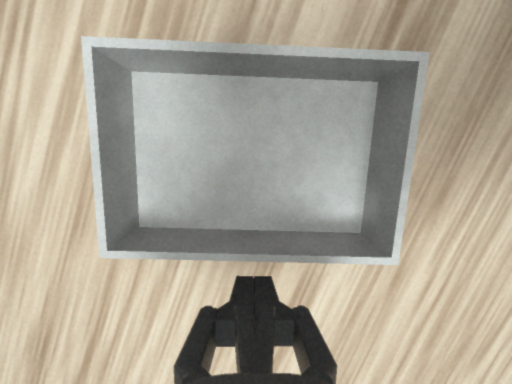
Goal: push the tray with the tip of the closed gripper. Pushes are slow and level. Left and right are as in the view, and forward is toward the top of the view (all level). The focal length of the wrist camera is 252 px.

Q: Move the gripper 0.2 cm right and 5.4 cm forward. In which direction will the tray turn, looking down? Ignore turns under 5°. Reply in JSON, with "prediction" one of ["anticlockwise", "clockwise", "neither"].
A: {"prediction": "neither"}
